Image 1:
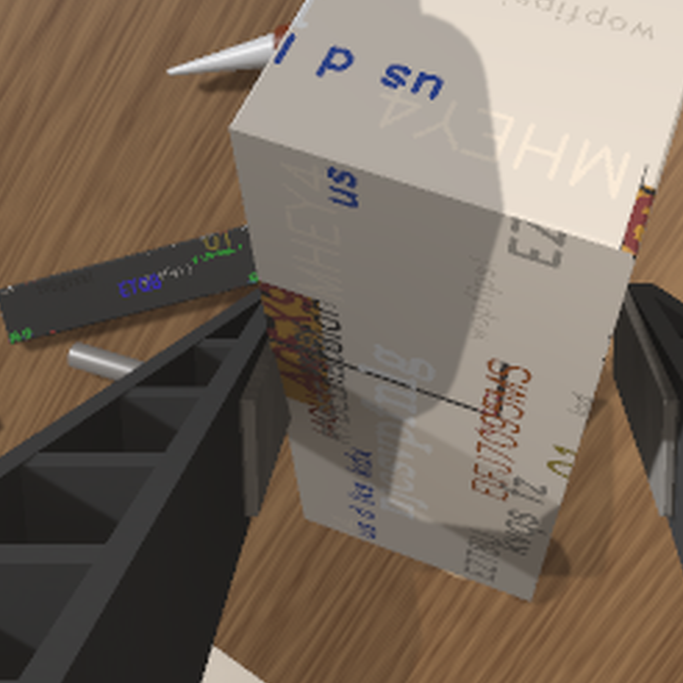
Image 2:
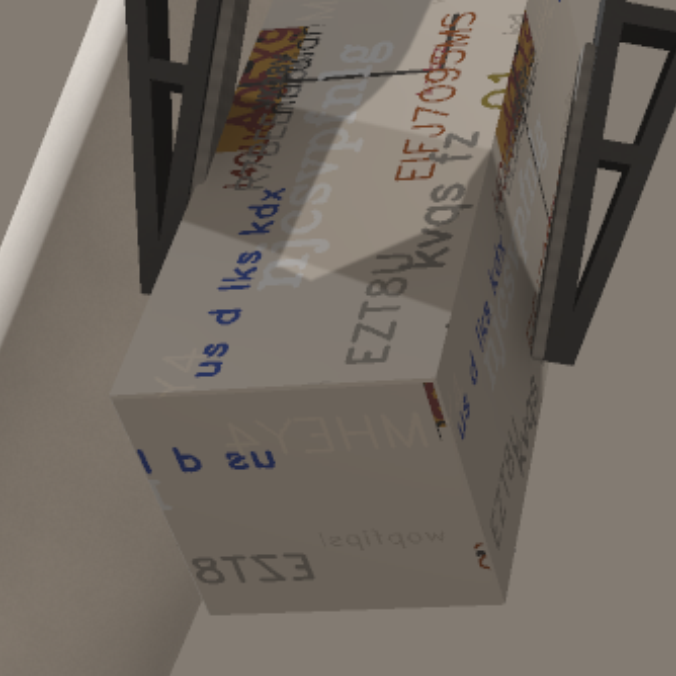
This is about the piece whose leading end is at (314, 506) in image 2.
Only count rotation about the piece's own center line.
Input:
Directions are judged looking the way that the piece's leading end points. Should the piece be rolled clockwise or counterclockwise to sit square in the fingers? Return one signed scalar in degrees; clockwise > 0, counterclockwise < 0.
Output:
-19
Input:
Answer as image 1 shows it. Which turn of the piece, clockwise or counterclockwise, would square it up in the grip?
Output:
counterclockwise
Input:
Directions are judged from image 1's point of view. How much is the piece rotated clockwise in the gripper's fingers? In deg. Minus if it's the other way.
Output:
19
